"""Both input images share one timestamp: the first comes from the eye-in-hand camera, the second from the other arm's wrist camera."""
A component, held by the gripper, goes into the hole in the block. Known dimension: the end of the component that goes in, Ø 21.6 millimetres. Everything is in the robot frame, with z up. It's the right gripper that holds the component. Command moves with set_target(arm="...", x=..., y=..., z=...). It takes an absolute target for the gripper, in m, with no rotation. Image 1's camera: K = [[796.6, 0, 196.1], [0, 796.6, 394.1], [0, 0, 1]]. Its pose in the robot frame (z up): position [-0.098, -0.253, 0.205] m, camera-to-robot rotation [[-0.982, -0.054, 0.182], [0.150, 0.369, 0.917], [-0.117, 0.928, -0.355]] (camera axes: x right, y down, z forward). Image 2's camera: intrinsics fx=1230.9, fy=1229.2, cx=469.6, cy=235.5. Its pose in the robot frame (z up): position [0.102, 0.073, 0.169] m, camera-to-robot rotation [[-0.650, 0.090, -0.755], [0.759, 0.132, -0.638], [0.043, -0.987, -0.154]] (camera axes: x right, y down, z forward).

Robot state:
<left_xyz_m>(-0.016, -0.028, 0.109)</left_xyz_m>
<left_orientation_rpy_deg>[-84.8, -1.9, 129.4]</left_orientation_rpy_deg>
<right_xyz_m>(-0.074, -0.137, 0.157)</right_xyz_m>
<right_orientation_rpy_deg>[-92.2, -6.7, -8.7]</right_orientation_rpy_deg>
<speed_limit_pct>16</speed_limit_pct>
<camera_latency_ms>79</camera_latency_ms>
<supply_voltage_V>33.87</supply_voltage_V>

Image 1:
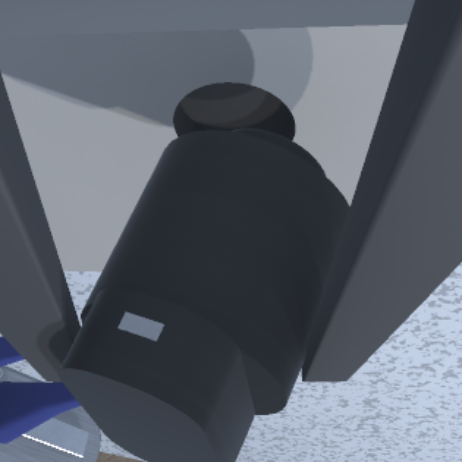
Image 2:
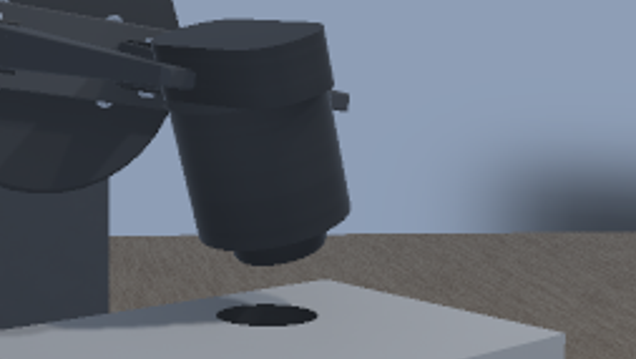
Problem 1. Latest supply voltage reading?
33.87 V
